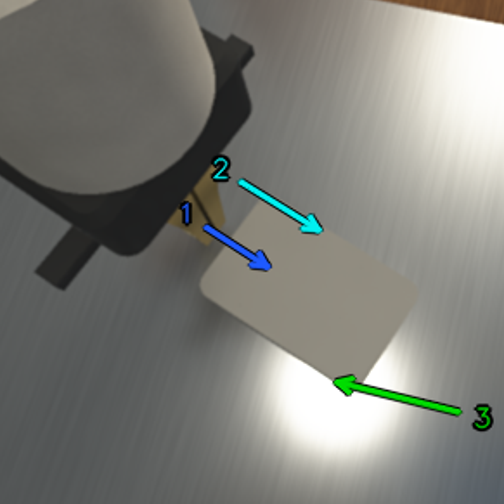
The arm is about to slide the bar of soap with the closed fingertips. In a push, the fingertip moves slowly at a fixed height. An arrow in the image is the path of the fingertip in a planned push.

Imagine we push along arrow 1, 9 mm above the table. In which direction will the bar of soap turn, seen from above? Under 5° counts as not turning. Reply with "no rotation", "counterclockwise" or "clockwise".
no rotation
